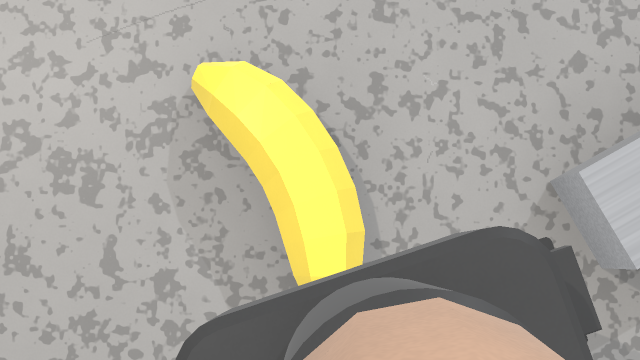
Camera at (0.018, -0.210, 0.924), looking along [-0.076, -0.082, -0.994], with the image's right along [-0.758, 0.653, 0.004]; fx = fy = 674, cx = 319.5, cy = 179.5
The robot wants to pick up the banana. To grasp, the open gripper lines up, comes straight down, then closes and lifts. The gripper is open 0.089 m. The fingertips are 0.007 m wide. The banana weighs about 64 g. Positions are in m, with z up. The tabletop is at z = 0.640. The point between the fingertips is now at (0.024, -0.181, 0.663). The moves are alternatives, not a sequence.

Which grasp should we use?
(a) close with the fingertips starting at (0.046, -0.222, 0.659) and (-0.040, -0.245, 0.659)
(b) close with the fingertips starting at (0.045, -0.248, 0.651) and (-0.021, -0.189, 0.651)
(b)
